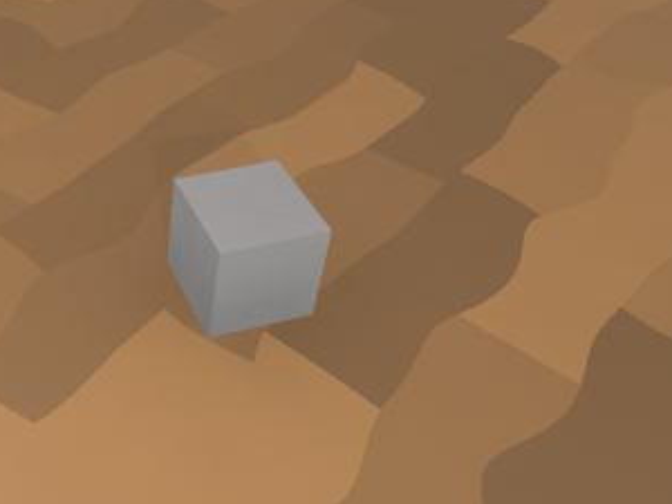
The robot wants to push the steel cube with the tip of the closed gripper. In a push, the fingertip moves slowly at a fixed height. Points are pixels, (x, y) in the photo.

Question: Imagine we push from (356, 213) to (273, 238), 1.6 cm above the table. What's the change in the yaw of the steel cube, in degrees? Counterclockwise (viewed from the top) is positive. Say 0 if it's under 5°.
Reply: 0
